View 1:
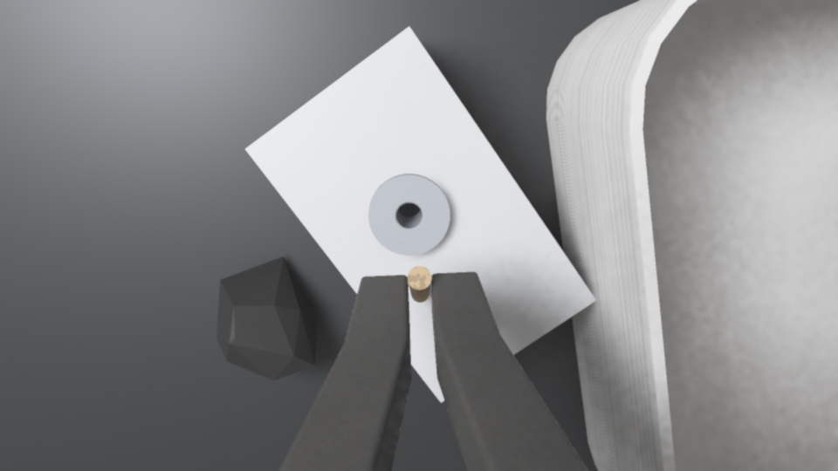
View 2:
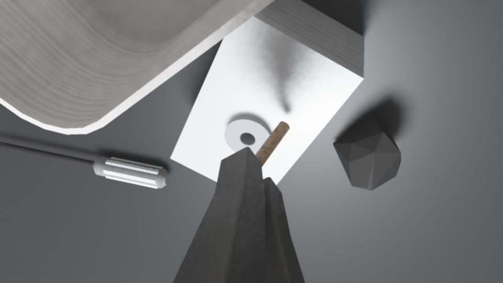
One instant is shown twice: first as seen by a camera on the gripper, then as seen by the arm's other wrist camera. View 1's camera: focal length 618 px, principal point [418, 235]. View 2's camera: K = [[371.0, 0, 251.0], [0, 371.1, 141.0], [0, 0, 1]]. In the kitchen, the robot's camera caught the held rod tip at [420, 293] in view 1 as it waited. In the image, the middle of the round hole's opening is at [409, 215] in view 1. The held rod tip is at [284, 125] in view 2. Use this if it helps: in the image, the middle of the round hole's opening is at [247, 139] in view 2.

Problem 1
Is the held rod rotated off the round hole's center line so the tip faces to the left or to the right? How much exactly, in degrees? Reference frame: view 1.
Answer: 1° right
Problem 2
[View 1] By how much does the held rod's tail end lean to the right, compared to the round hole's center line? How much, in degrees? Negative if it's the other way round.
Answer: -1
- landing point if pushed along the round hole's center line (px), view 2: [285, 121]
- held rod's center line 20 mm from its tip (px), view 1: [419, 285]
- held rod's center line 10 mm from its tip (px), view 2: [271, 142]
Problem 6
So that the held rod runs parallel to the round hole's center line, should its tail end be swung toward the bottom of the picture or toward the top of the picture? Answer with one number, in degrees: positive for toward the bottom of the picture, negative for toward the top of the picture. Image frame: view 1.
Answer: +23
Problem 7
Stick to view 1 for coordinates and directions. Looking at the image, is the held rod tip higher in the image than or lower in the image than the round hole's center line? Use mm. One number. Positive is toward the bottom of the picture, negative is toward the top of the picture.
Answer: +20.0
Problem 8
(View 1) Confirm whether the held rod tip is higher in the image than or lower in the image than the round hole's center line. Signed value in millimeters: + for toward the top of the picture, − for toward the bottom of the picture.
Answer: -20.0
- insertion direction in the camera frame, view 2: [0.24, -0.62, 0.75]
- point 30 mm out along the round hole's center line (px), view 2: [227, 188]
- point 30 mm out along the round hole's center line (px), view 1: [409, 242]
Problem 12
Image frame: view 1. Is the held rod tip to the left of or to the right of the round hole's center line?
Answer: right
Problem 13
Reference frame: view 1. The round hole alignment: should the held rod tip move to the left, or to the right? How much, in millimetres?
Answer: 2.8 mm left
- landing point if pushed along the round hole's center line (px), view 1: [420, 290]
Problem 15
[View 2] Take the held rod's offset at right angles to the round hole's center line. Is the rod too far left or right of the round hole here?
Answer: right
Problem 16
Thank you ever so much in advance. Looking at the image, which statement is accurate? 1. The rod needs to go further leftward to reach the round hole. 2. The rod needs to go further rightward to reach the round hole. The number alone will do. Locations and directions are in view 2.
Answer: 1
